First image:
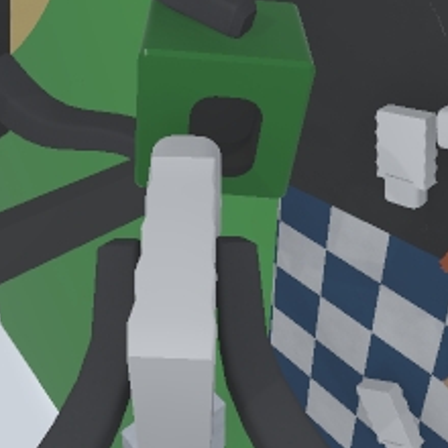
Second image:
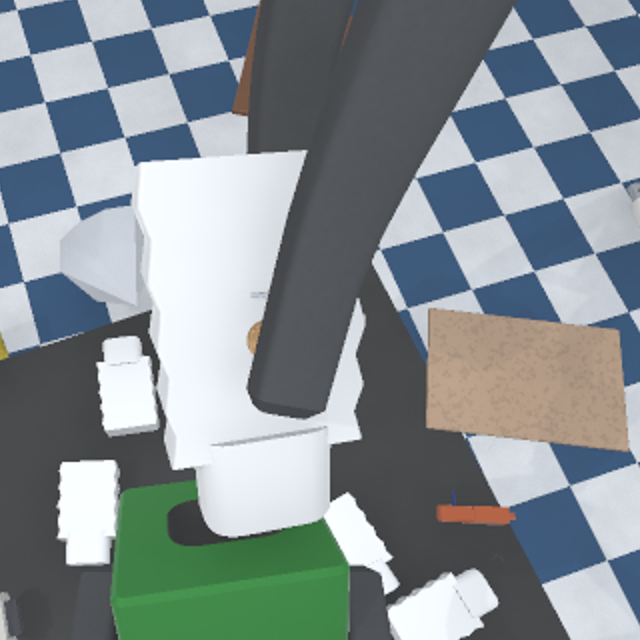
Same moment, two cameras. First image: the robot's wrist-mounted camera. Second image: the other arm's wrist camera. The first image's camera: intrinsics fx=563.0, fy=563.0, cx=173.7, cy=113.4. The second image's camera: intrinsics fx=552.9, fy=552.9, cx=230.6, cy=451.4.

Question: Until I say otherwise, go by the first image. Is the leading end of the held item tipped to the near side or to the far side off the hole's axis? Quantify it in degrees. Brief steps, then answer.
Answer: If it were straight, the held item would be seen about 41° from end-on
It's seen about 41° from end-on
Its rear end leans 41 - 41 = 0°
Answer: 0°

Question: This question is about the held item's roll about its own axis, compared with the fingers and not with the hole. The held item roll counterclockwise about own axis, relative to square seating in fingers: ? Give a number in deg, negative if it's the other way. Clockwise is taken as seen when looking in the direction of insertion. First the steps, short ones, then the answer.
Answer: Across its leading end, its midline runs from (155,171) to (218,172)
Square in the fingers, that would run from (155,171) to (218,172)
So it's rolled about 0°
Answer: 0

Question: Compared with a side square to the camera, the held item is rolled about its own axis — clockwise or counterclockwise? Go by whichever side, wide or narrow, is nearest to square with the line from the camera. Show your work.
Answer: Across its leading end, its midline runs from (155,171) to (218,172)
Square to the camera, that would run from (155,169) to (218,174)
So it's rolled about 3° counterclockwise
Answer: Counterclockwise

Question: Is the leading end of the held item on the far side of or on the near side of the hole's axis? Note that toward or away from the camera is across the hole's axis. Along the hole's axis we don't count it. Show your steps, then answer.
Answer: The first image: leading end at (186,172), hole at (223,138)
The second image: leading end at (263,507), hole at (226,517)
Let g be the gap along the axis, d the offset away from the first image's camera, and s the offset to the right in the first image
s ≈ -8.0 mm
In the first image it looks 7.3 mm out along the axis: 0.61 g + 0.79 d + 0.04 s = 7.3
In the second image it looks 1.0 mm out along the axis: 0.84 g + 0.08 d + 0.53 s = 1.0
Solving: g = 5.7 mm, d = 5.2 mm
Answer: Far side

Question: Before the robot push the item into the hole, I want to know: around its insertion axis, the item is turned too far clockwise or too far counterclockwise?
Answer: Too far counterclockwise
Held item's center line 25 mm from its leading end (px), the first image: (181,259)
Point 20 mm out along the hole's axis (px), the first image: (224,200)
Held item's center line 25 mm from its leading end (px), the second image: (255,367)
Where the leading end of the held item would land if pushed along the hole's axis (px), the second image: (265,535)
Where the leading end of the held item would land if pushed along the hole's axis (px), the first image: (187,155)
